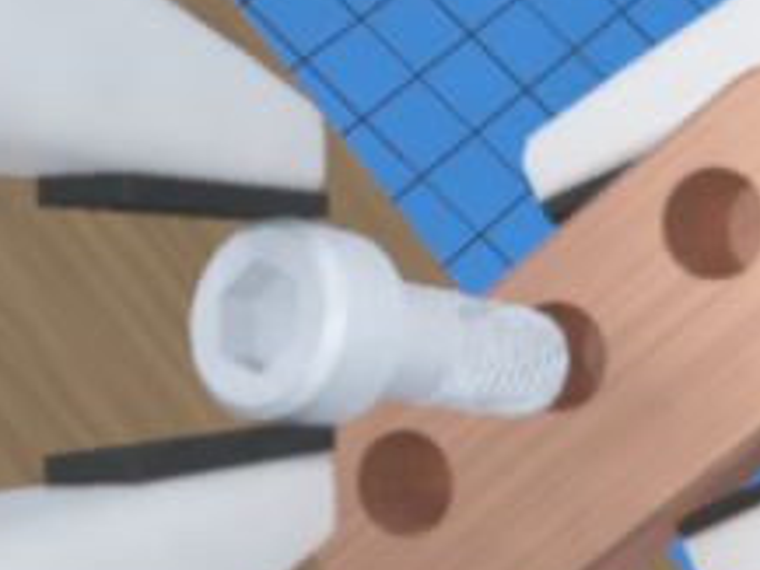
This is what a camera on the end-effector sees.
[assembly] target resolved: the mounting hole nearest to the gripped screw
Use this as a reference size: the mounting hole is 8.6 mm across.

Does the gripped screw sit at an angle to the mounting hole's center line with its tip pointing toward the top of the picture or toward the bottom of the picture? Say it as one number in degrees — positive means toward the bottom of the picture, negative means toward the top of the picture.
10

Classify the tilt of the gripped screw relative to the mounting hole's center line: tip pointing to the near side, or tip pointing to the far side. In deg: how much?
9° to the near side

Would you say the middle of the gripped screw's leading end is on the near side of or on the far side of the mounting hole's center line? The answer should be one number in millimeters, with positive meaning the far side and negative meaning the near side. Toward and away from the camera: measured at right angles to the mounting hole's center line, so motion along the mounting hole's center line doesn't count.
-1.6

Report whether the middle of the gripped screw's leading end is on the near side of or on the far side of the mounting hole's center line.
Near side

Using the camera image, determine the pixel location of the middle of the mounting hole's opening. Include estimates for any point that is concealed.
(555, 356)

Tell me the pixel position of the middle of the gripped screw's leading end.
(524, 363)

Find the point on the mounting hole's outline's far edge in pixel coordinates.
(505, 361)

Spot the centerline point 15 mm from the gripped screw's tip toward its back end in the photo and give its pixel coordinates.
(387, 339)

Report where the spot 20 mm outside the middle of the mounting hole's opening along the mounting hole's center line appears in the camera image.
(426, 369)

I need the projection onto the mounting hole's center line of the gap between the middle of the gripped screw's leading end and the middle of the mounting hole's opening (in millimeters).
8.5

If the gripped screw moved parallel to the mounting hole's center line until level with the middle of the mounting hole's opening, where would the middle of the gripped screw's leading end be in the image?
(574, 358)

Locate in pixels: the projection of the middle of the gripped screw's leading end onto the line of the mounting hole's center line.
(505, 361)

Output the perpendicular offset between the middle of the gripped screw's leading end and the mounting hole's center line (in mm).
1.6
